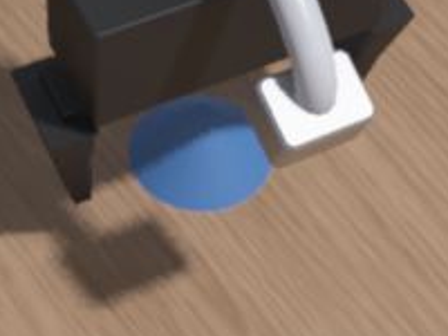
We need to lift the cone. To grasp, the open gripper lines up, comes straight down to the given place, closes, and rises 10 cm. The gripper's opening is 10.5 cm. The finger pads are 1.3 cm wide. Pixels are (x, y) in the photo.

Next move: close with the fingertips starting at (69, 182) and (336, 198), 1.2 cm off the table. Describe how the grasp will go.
The fingers miss it, and close on air.
